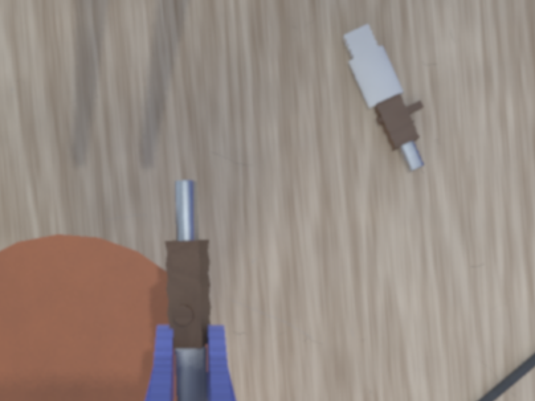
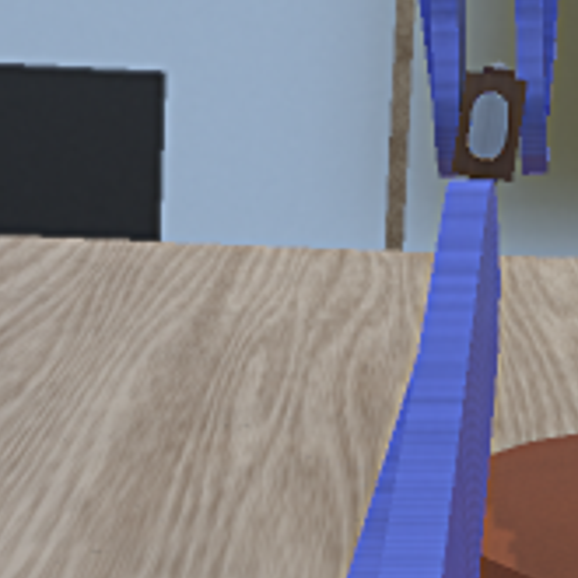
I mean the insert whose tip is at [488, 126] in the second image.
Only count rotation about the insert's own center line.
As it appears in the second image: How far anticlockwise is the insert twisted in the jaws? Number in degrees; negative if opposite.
-11.1
